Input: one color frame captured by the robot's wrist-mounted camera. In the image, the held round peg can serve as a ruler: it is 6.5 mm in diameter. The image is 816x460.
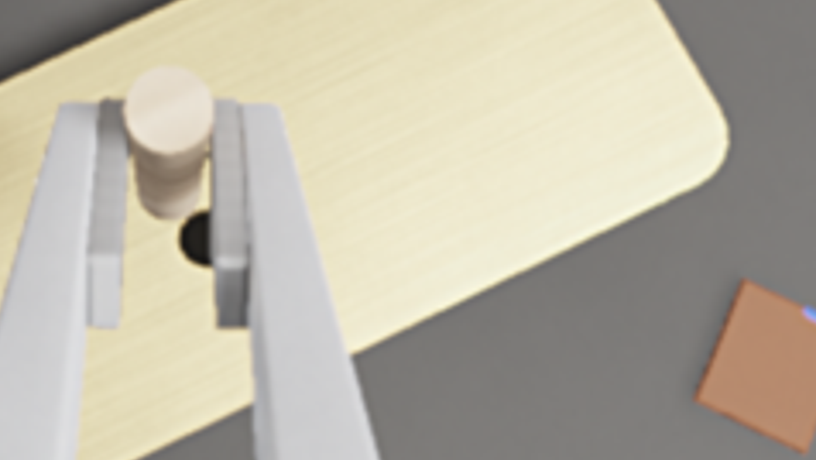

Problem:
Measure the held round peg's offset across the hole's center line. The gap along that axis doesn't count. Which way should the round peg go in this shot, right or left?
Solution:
It should go right.

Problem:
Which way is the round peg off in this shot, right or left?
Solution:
It's off to the left.
